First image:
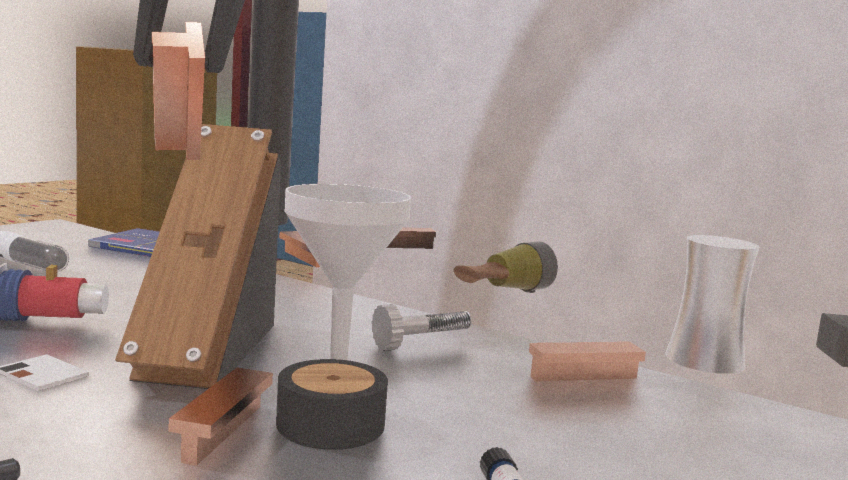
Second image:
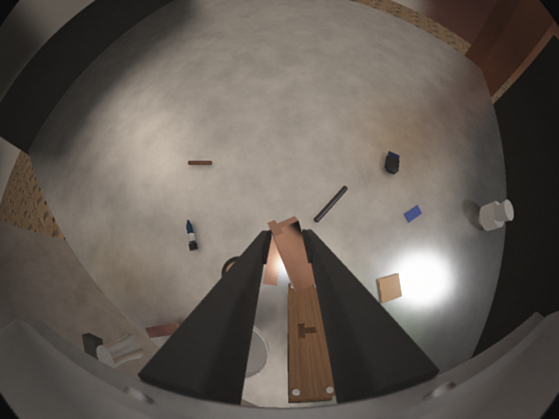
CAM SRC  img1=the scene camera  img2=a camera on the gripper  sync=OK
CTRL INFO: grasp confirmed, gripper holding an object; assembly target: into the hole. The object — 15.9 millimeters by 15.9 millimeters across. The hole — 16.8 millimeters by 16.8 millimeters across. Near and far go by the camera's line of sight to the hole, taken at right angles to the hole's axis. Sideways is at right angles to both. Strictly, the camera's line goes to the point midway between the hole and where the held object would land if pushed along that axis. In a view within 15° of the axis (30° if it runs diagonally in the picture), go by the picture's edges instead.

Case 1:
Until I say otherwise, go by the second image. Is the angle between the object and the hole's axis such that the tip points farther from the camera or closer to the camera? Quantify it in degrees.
4° farther
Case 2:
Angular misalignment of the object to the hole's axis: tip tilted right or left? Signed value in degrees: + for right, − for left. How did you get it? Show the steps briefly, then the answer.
Tip at [304, 285]
50 mm back along its center line: [286, 231]
If it were straight, that would be at [309, 227]
The difference has a component of 22.0 px left
At about 1.74 px/mm, that's 22.0 / 1.74 = 12.6 mm
Its rear end leans asin(12.6 / 50) = 15° that way, so its tip points right
Answer: 15
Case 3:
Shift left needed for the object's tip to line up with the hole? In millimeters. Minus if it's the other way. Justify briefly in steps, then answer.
Tip at [304, 285], hole at [307, 329]
Gap along the axis ≈ 69.6 mm
Pushed straight in, it lands at [299, 329]
Its miss has a component of 7.2 px left
Scale that way ≈ 1.04 px/mm
Offset = 7.2 / 1.04 = 6.9 mm
Answer: -6.9
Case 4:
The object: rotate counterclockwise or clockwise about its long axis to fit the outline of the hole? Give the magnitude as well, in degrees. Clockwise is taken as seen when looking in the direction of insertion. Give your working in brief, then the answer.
Across its tip, its midline runs from [294, 289] to [314, 280]
Matched to the hole, that would run from [293, 287] to [315, 282]
So it's rolled about 19° counterclockwise
Answer: 19° clockwise
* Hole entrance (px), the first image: [201, 240]
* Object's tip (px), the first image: [176, 143]
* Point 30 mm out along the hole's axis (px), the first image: [185, 201]
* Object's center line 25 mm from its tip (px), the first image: [177, 100]
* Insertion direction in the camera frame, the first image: [0.00, 0.55, 0.84]
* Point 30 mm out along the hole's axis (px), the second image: [309, 313]
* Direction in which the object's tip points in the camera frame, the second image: [0.28, 0.84, 0.47]
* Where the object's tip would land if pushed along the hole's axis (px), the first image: [216, 241]
